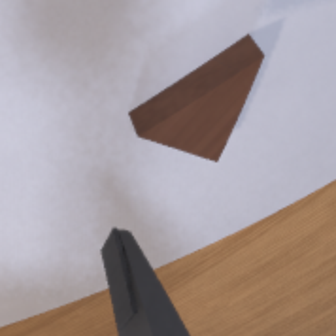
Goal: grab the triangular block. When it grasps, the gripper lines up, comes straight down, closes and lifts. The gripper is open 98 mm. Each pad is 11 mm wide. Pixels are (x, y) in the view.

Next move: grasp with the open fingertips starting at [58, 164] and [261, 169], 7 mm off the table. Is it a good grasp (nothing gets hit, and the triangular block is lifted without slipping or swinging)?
No.
